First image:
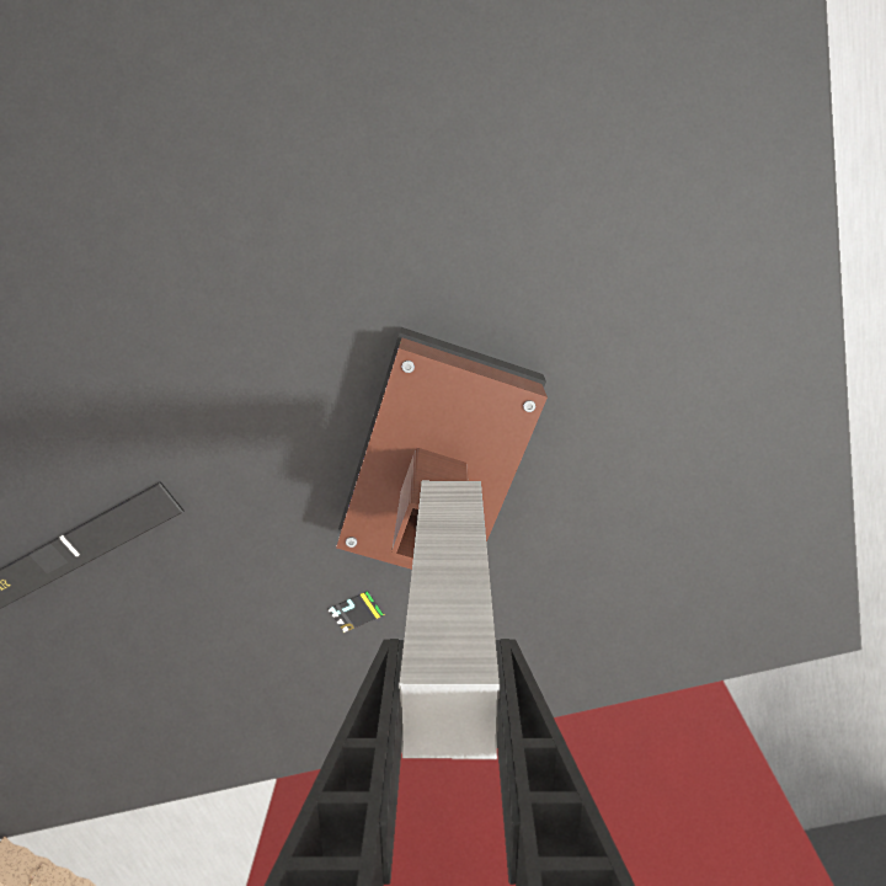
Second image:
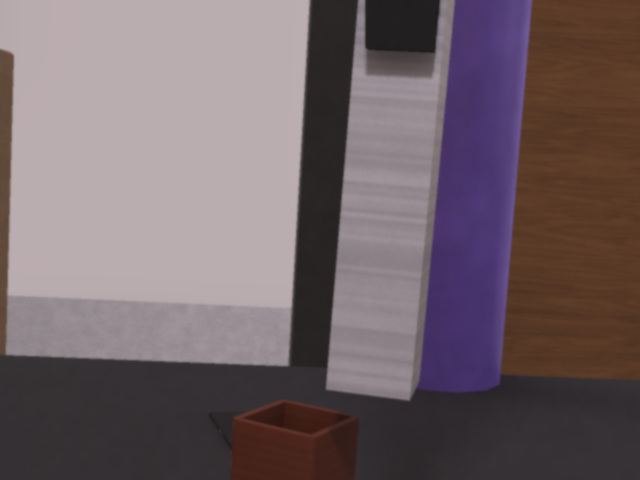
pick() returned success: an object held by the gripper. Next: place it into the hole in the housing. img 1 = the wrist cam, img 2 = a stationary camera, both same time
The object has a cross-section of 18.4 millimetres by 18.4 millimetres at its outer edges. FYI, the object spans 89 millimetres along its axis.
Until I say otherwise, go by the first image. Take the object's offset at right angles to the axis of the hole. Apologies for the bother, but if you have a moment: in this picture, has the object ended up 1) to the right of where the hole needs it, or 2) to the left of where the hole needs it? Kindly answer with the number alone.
1
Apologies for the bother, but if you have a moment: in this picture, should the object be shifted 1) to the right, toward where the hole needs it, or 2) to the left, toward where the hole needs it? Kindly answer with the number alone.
2
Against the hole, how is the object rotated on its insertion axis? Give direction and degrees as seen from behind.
Anticlockwise 19°
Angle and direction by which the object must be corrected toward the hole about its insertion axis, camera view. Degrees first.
19° clockwise
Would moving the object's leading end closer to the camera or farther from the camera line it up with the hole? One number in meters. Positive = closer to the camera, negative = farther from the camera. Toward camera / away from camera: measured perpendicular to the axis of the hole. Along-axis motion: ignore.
-0.019
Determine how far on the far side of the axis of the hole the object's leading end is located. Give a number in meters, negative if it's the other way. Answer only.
-0.019
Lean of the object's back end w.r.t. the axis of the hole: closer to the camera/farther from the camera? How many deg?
Closer, 1 degree
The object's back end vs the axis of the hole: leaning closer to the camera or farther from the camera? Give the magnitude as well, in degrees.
Closer, 1 degree
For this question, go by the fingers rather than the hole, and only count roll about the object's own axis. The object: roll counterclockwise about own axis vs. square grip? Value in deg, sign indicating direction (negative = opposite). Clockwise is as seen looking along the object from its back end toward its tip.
0
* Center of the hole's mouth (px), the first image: [430, 538]
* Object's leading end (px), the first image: [451, 506]
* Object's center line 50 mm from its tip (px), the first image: [450, 601]
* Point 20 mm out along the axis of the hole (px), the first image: [429, 572]
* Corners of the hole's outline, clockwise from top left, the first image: [412, 507], [466, 523], [448, 568], [396, 553]
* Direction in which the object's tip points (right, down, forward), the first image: [0.01, -0.38, 0.92]
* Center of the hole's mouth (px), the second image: [297, 417]
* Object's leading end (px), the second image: [373, 386]
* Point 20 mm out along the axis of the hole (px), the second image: [302, 334]
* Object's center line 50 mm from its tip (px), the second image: [393, 164]
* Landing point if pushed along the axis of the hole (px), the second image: [370, 435]
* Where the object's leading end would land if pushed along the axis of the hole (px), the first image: [451, 490]
